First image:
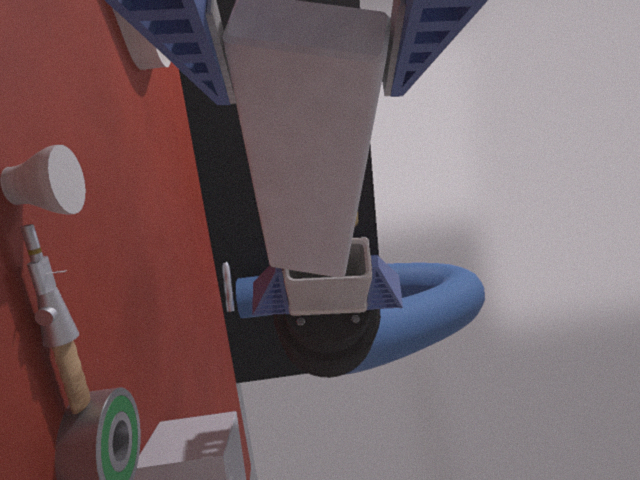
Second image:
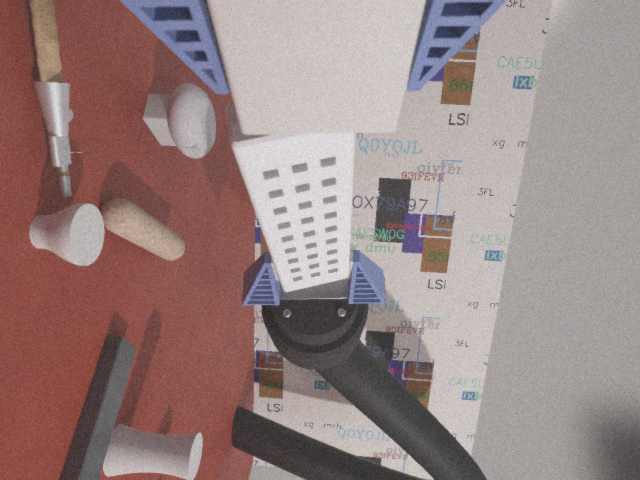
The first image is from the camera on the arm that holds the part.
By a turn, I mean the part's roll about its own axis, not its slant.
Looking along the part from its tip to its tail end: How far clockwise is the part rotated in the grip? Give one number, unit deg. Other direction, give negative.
-12

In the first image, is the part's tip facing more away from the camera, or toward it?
away

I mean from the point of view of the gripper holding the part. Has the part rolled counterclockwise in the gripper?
no

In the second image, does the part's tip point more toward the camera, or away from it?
toward
